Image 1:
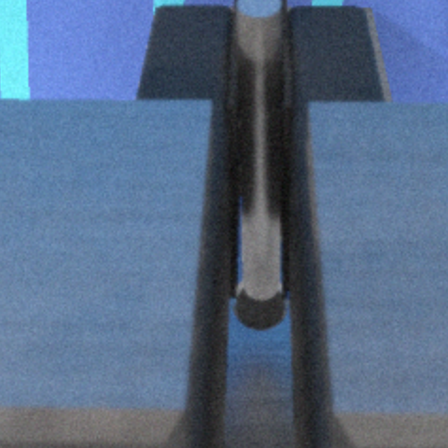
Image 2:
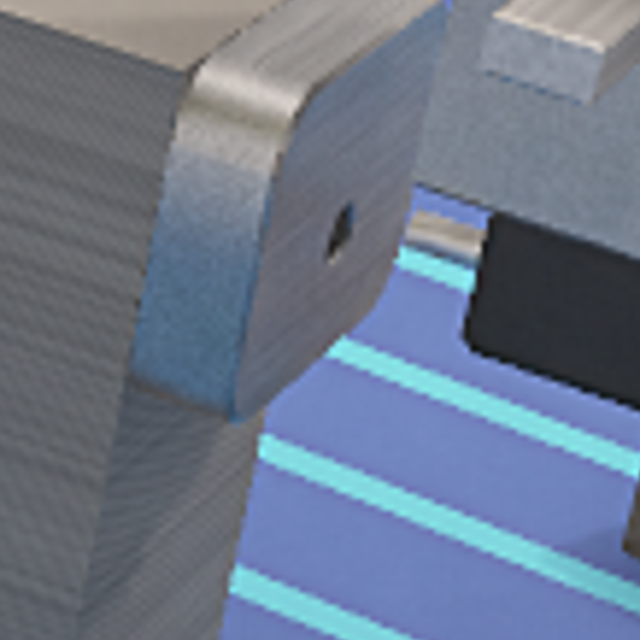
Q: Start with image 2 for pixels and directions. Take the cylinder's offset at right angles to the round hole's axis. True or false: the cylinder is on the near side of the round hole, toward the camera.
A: True
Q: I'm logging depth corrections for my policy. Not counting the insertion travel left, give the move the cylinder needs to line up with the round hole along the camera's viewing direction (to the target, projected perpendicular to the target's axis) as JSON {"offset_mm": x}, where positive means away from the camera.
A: {"offset_mm": 1.5}
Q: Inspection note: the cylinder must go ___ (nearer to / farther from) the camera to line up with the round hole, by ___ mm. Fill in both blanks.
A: Farther from, 1.5 mm
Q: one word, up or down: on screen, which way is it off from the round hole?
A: up
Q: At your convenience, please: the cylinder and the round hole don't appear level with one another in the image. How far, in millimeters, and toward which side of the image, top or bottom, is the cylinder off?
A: Toward the top, 2.9 mm
